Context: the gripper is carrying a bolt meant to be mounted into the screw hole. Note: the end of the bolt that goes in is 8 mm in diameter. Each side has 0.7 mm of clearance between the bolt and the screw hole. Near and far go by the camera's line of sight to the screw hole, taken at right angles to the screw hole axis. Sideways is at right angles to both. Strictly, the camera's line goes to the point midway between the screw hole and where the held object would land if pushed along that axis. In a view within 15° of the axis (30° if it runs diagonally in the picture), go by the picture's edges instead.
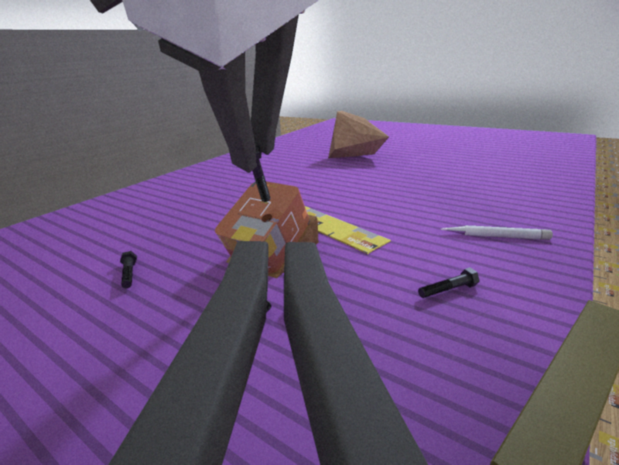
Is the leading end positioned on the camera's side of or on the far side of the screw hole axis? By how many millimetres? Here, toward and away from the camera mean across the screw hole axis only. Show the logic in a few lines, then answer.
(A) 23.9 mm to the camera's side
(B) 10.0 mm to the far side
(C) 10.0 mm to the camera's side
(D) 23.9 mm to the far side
Leading end at (266, 199), screw hole at (266, 218)
Gap along the axis ≈ 9.8 mm
Pushed straight in, it lands at (269, 207)
Its miss has a component of 8.0 px away from the camera
Scale that way ≈ 0.8 px/mm
Offset = 8.0 / 0.8 = 10.0 mm
So: B
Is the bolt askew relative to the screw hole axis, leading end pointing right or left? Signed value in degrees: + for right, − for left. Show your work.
Leading end at (266, 199)
30 mm back along its center line: (257, 169)
If it were straight, that would be at (252, 169)
The difference has a component of 4.2 px right
At about 1.35 px/mm, that's 4.2 / 1.35 = 3.1 mm
Its rear end leans asin(3.1 / 30) = 6° that way, so its leading end points left
So: -6
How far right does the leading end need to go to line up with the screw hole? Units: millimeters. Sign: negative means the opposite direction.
-5.8
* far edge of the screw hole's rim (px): (265, 214)
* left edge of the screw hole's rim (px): (261, 220)
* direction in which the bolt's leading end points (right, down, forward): [0.15, 0.68, 0.72]
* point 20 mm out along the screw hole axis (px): (258, 199)
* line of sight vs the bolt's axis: 50 degrees
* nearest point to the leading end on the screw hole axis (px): (262, 209)
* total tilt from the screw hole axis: 6 degrees
